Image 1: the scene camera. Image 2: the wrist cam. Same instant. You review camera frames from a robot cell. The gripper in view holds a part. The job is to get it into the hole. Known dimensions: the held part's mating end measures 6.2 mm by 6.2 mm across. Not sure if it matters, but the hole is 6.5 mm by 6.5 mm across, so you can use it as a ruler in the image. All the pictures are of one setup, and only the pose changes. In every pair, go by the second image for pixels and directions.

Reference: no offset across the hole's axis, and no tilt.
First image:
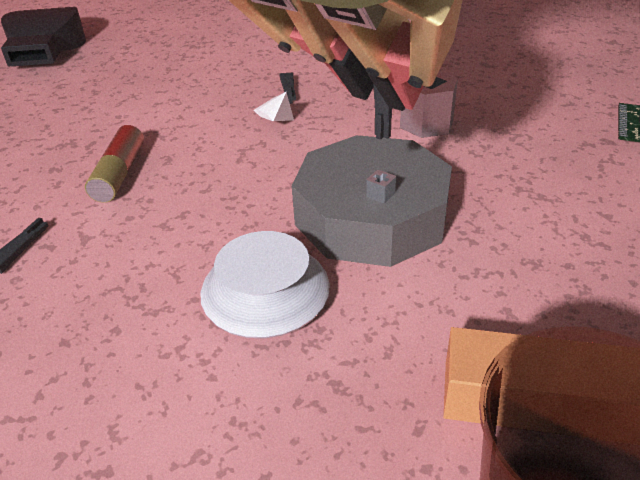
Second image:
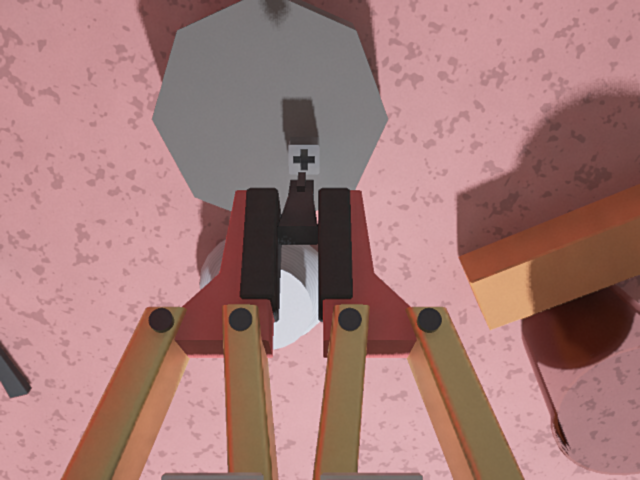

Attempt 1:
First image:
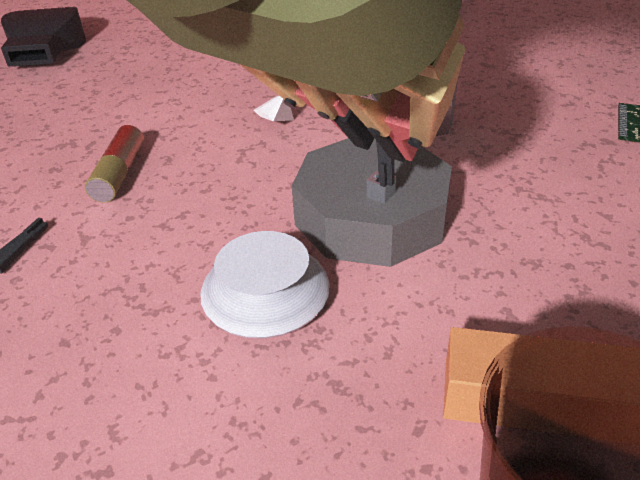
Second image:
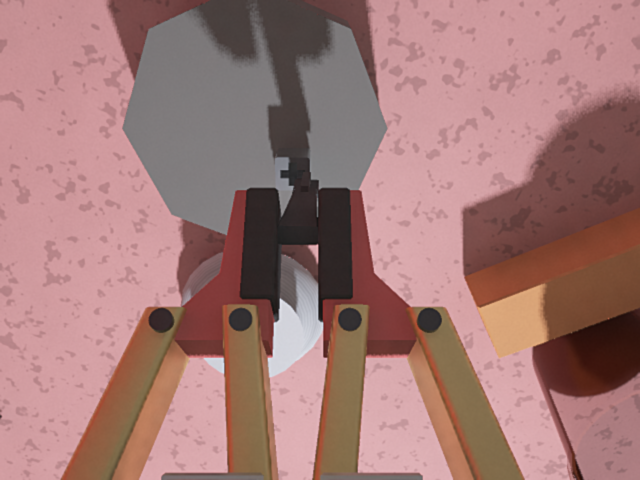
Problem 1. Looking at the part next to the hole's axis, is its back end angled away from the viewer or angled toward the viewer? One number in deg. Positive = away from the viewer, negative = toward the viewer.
0
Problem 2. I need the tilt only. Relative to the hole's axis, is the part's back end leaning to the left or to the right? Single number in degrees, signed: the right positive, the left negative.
-2
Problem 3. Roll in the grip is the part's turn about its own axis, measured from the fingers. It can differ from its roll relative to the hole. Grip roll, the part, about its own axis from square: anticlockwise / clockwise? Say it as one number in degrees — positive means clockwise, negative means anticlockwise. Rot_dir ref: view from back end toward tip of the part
0
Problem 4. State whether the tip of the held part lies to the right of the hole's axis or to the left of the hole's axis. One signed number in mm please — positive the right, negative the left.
4
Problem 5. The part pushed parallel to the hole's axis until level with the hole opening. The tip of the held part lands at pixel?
(307, 182)

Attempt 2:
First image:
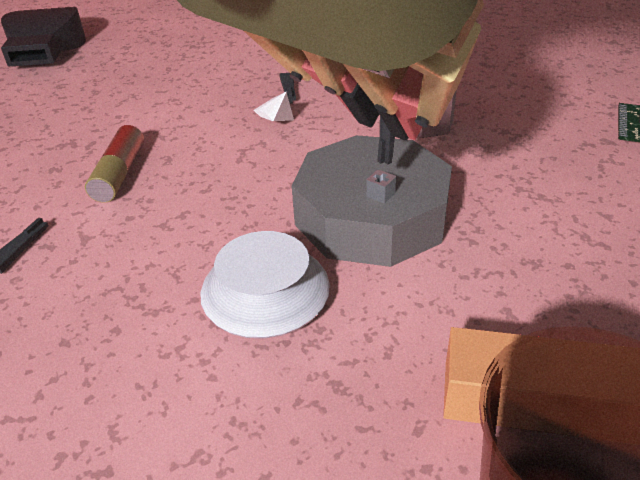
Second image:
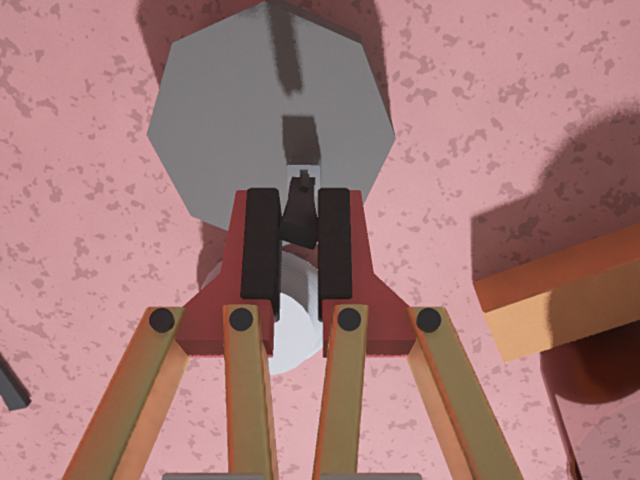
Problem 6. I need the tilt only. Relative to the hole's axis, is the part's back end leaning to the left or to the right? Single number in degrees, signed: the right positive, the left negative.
3
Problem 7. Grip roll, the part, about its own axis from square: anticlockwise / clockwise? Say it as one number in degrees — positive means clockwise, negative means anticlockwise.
20
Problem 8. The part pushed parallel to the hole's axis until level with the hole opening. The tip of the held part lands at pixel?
(304, 173)
